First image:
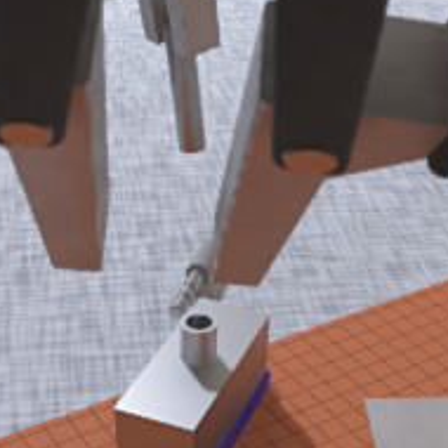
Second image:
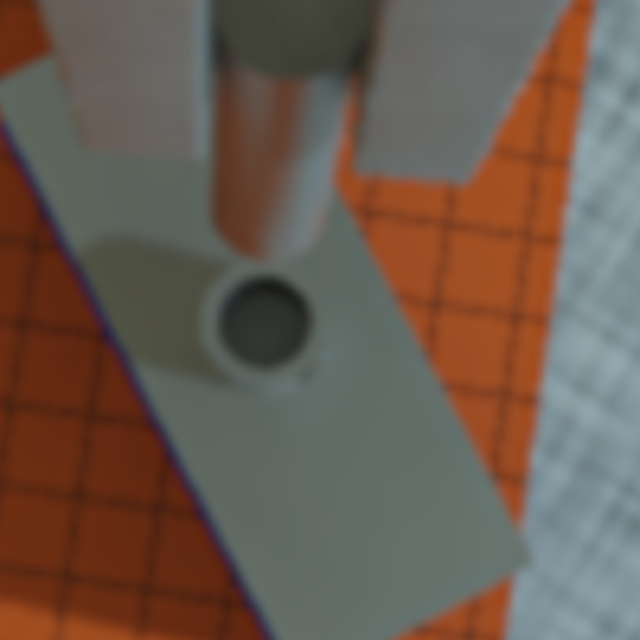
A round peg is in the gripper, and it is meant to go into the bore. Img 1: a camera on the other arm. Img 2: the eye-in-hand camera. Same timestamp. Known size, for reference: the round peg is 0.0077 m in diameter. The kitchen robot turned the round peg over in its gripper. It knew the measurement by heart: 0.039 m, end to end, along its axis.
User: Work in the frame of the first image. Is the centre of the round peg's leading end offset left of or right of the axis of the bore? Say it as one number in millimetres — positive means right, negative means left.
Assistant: -2.2
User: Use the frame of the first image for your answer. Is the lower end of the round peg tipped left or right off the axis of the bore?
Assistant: right
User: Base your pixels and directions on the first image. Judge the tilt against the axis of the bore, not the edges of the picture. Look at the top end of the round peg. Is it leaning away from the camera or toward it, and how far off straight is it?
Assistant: Toward the camera, 3 degrees
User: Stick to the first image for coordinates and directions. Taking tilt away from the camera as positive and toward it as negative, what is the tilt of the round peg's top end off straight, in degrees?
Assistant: -3°
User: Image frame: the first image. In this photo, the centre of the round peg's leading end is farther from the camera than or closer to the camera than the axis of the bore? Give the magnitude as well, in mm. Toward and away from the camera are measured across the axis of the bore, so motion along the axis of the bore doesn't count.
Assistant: closer, 1.4 mm
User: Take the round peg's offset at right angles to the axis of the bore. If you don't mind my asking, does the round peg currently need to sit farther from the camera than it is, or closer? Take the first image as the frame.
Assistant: farther
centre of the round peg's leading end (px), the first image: [192, 147]
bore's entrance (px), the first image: [198, 321]
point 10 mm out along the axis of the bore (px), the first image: [199, 294]
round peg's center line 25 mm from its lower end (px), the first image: [182, 63]
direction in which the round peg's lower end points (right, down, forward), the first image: [0.10, 0.76, 0.64]
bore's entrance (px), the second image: [264, 322]
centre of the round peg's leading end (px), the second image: [267, 204]
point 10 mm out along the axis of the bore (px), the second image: [264, 312]
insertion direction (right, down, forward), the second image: [-0.06, 0.06, 1.00]
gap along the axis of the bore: 59.1 mm
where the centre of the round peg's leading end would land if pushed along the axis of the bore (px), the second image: [268, 293]
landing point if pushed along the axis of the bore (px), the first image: [191, 324]
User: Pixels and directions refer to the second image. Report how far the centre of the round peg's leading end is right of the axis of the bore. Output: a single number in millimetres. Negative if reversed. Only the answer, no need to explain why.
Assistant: 0.3
